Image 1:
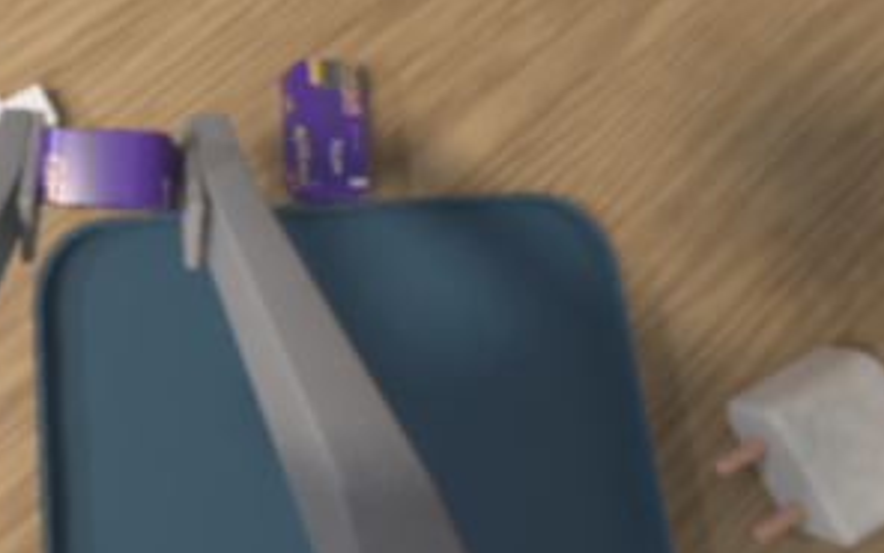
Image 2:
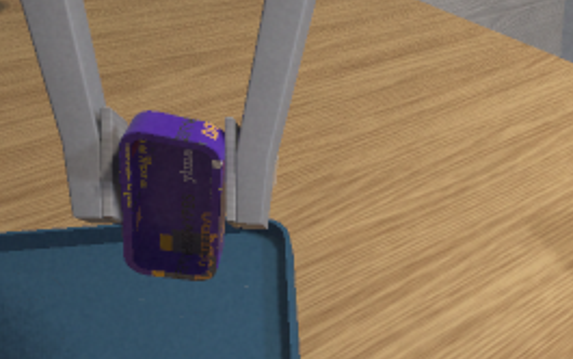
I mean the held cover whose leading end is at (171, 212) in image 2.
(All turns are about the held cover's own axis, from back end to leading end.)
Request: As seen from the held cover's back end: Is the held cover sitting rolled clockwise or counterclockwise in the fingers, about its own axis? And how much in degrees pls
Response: counterclockwise, 8 degrees

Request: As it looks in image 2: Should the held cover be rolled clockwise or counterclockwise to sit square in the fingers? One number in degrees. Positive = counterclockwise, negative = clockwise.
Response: 8

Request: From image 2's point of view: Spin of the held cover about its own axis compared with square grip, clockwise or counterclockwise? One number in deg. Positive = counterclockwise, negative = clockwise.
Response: -8

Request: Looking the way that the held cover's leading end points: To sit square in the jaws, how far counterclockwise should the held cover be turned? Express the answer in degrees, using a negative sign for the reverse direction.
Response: -8
